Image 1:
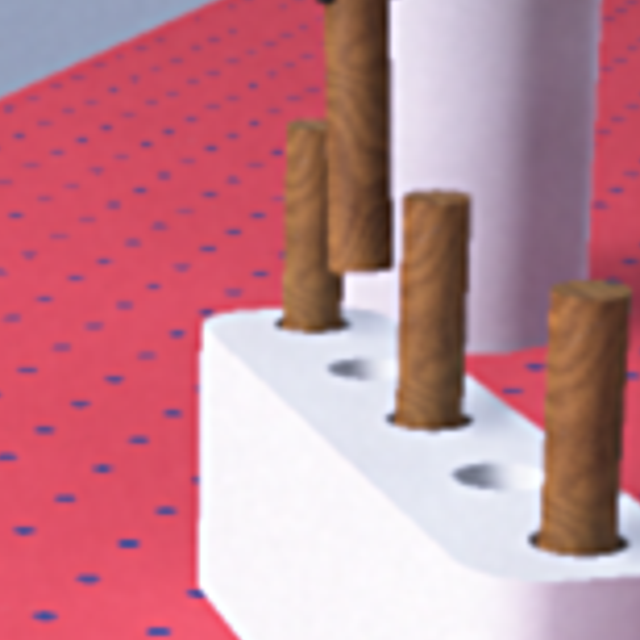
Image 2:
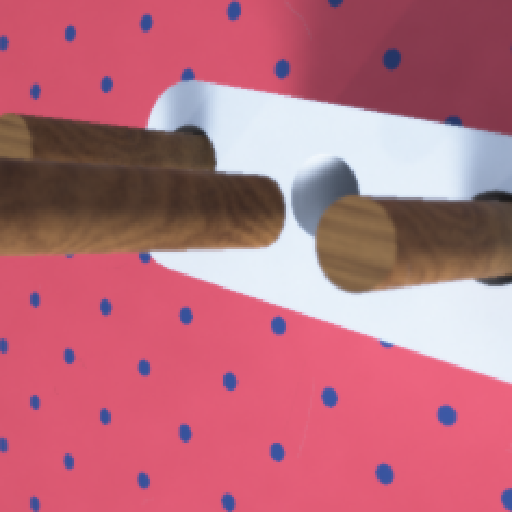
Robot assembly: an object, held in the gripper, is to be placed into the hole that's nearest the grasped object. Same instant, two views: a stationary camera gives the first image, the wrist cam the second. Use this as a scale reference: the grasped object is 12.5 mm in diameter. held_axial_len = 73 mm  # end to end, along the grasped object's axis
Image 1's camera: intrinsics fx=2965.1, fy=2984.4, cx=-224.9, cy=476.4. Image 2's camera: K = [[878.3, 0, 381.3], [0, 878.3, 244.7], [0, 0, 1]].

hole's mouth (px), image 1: [367, 369]
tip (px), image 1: [362, 269]
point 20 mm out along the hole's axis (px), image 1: [370, 269]
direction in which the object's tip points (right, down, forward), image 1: [0.06, 0.98, 0.21]
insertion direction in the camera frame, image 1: [0.03, 0.95, 0.30]
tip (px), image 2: [259, 211]
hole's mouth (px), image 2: [324, 196]
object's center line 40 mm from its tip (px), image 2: [38, 207]
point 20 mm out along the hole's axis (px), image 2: [254, 194]
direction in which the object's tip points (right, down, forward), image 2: [0.61, -0.02, 0.79]
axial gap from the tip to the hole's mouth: 20.8 mm
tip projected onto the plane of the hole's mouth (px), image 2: [332, 212]
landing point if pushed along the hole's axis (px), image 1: [359, 373]

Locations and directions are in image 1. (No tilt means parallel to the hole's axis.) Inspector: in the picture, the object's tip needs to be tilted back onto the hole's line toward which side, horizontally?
Left

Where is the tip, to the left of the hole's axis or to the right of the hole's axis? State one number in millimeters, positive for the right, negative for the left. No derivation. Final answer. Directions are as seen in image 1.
-1.6

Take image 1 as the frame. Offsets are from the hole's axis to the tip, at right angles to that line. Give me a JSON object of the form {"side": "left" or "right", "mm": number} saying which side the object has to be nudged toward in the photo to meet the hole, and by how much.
{"side": "right", "mm": 1.6}

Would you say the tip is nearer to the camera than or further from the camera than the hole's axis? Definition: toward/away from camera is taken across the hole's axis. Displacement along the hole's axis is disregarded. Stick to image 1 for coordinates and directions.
nearer

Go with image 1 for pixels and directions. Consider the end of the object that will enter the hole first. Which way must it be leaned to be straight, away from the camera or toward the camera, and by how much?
Away from the camera, 5.0°

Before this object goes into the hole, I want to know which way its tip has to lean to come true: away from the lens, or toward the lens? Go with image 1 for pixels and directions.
Away from the lens
